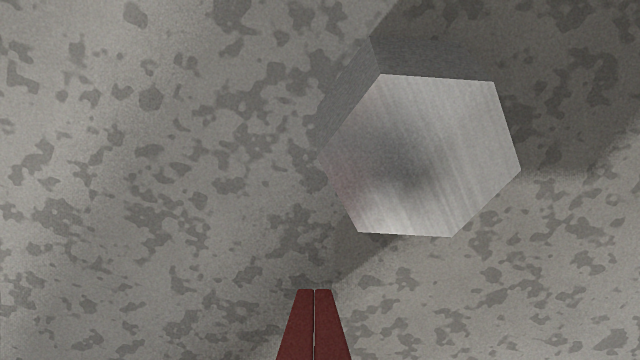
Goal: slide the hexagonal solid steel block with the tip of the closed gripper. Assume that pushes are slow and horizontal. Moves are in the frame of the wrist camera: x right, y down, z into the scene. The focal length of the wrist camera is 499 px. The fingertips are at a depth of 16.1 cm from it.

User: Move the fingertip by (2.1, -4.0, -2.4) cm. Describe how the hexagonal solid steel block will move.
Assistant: It slides along with almost no turn.
